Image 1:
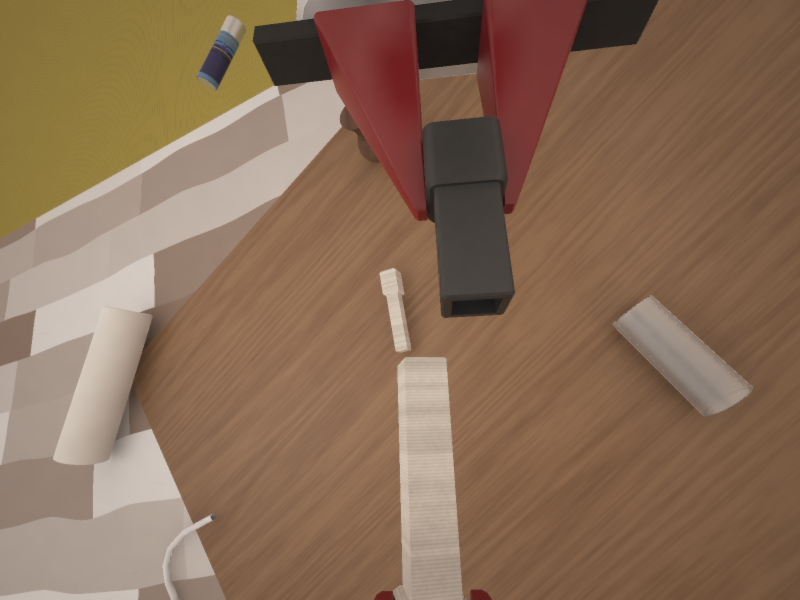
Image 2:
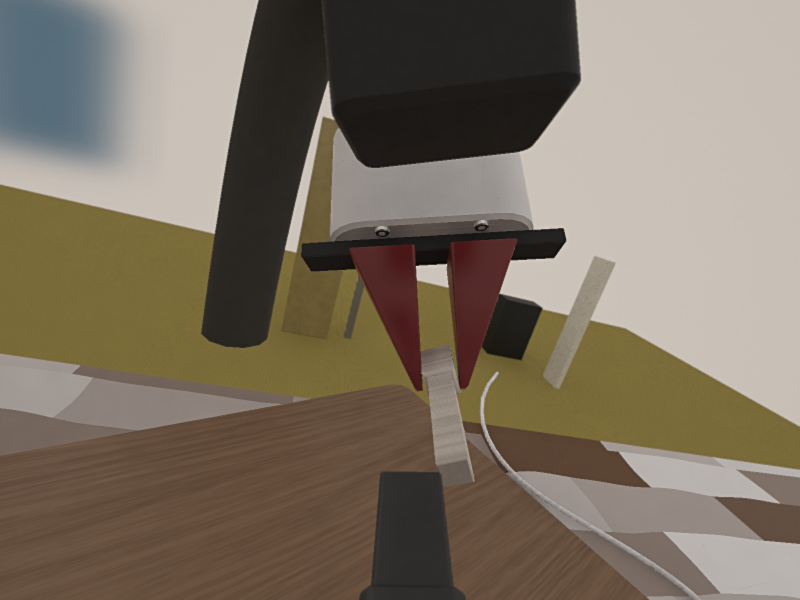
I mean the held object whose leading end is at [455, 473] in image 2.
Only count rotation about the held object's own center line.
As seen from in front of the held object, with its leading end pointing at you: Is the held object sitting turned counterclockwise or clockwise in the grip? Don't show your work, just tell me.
Counterclockwise
